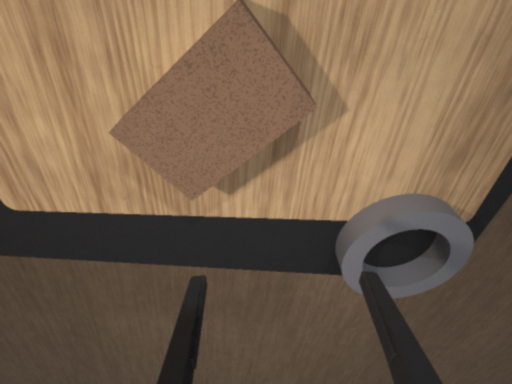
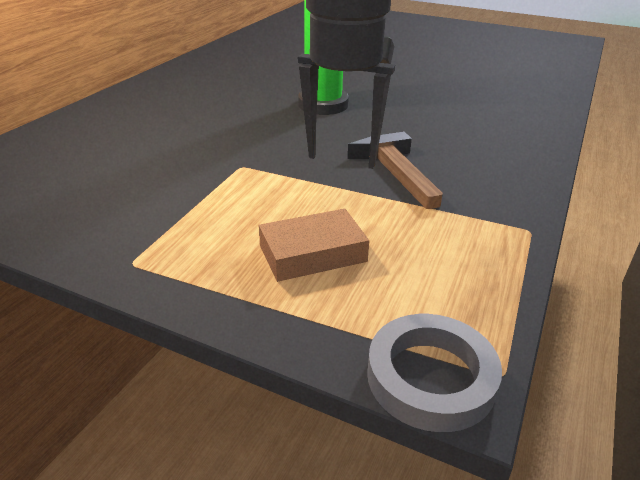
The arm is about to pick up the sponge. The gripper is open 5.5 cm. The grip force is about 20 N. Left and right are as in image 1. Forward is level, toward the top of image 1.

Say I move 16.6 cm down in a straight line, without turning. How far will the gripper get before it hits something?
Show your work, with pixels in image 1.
Path of the gripper's tip: (283, 277) to (264, 109)
Height above the table: 13.2 cm to -3.4 cm
After 10.3 cm, a finger hits the sponge at (224, 150).
Answer: About 10.3 cm
